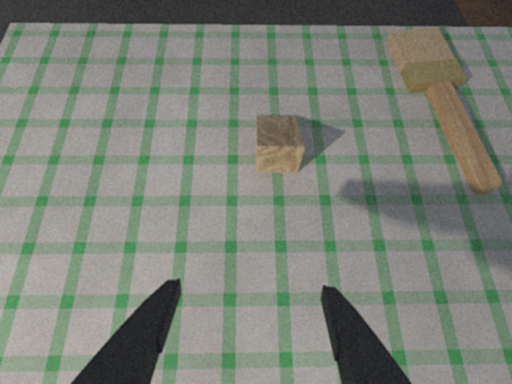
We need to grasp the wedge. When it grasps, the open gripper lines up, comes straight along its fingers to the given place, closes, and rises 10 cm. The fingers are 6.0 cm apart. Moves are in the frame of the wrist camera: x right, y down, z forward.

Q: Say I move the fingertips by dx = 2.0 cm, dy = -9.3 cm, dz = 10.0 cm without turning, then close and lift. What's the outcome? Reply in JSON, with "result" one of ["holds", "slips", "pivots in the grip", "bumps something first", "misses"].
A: {"result": "misses"}

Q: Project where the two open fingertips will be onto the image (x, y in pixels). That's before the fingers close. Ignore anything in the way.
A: [240, 121] and [319, 125]

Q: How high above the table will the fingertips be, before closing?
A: 3.8 cm

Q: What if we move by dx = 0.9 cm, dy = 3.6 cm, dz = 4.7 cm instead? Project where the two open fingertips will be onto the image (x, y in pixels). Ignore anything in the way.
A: [216, 322] and [319, 326]

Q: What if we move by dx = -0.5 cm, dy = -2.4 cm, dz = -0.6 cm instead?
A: [165, 232] and [312, 238]
